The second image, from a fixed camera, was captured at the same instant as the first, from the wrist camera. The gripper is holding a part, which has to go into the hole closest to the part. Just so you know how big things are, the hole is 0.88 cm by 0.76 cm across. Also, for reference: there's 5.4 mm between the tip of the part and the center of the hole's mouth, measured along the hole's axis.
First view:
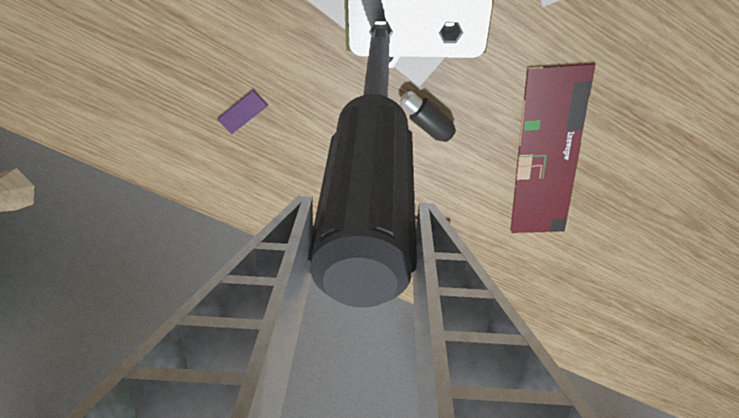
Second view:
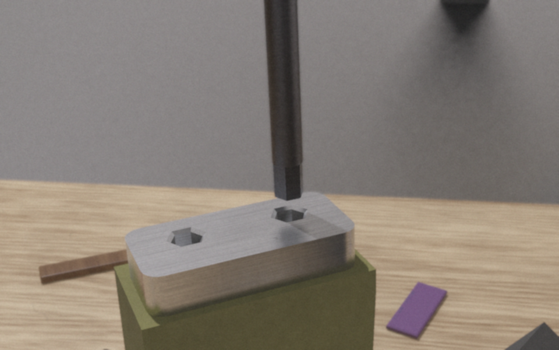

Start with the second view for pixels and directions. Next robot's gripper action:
Turn the part 2 degrees anticlockwise, as seen from its back end. Then push it straight in.
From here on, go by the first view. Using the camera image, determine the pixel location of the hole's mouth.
(381, 31)
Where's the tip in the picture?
(380, 36)
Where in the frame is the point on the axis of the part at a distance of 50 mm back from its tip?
(375, 93)
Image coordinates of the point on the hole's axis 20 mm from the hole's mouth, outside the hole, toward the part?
(379, 51)
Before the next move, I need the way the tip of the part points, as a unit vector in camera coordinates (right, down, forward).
[0.05, -0.64, 0.76]
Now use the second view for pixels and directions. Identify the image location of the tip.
(289, 195)
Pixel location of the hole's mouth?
(289, 213)
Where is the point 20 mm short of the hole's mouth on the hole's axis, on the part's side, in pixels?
(286, 145)
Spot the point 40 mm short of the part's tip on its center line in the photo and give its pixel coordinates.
(282, 50)
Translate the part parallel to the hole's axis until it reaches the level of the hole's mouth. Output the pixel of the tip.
(289, 213)
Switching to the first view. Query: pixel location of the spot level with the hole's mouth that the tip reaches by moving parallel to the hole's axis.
(380, 32)
